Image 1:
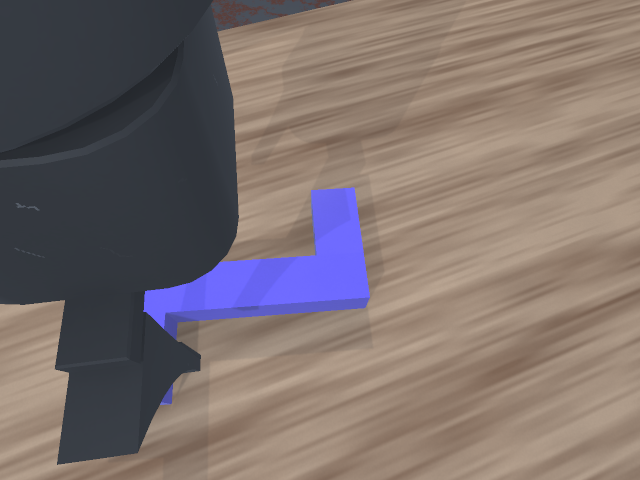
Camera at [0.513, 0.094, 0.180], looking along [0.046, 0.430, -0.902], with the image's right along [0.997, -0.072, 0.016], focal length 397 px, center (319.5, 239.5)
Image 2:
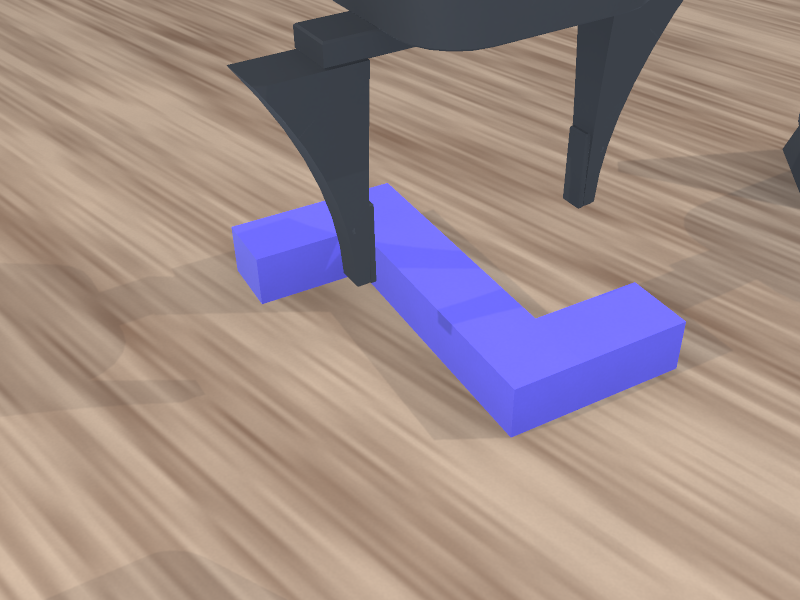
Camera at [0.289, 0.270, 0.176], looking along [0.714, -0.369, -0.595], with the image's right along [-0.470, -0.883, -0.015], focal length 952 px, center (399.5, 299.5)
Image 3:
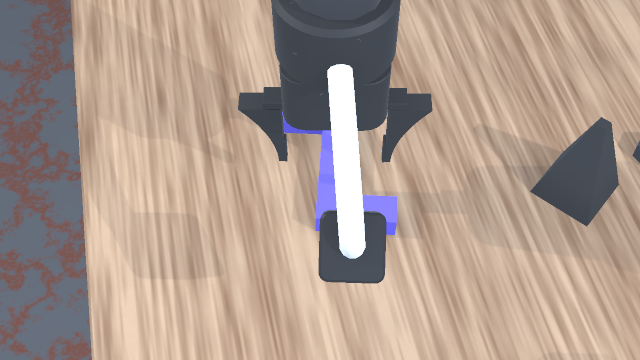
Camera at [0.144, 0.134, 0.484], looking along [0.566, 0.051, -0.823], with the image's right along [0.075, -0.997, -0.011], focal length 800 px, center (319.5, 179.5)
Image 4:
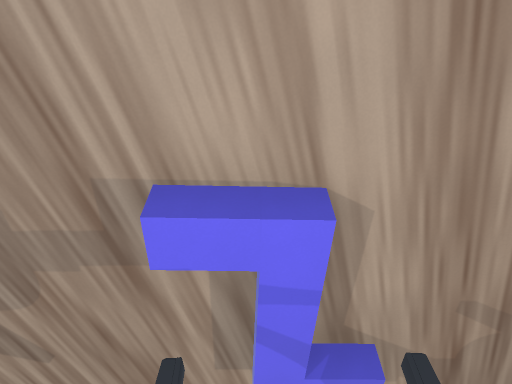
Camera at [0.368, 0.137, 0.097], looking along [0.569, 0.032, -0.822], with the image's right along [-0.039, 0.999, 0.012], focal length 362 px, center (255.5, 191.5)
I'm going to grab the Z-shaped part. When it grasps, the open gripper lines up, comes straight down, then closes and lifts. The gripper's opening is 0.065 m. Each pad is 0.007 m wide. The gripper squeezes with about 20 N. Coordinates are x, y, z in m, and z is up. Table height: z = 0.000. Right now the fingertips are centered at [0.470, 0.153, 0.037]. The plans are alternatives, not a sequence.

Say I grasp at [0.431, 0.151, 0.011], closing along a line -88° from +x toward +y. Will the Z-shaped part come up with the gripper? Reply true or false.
false

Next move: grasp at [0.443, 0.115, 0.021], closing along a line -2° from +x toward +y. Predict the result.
The fingers miss it, and close on air.

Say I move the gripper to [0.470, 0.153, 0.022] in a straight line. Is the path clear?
Yes.

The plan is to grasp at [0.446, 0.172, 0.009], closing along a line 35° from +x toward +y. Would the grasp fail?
Yes.

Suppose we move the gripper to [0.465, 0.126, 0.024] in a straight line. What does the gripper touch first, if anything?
Nothing

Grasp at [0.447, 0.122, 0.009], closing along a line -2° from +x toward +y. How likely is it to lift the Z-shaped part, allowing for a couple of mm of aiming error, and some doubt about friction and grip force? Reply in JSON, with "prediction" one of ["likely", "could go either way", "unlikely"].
{"prediction": "likely"}

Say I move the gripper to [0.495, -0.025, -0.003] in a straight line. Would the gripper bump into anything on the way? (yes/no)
yes

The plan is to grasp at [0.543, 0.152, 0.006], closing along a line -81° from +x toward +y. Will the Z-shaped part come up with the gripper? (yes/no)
no

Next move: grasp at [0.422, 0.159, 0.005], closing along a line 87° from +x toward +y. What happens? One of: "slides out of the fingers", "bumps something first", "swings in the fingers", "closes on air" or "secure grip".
closes on air

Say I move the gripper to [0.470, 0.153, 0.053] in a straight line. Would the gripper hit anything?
No
